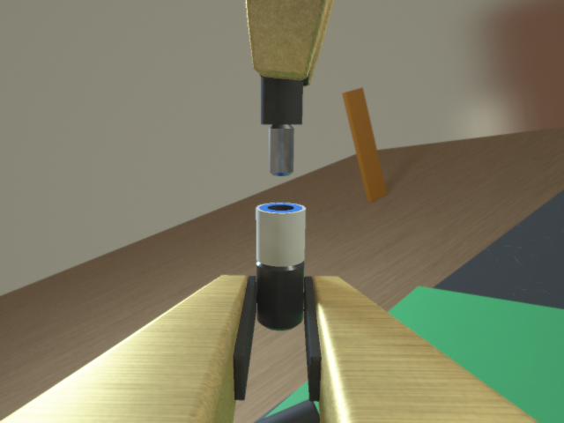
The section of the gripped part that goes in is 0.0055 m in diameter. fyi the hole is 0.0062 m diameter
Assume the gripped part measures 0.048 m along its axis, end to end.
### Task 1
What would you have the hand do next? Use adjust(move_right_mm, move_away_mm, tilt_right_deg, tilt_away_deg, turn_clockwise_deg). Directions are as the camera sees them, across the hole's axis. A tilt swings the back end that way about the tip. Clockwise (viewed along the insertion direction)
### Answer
adjust(0.0, 0.0, 0, 0, 0)
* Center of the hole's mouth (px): (280, 207)
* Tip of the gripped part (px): (281, 174)
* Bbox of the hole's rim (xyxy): [267, 205, 294, 210]
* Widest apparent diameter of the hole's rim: 27 px
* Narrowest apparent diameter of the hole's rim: 6 px
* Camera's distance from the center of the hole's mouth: 9.3 cm
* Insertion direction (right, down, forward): [-0.01, 0.97, 0.22]
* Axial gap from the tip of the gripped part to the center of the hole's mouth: 8 mm
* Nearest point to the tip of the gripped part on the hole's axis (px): (281, 174)
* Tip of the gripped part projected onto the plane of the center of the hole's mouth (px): (280, 207)
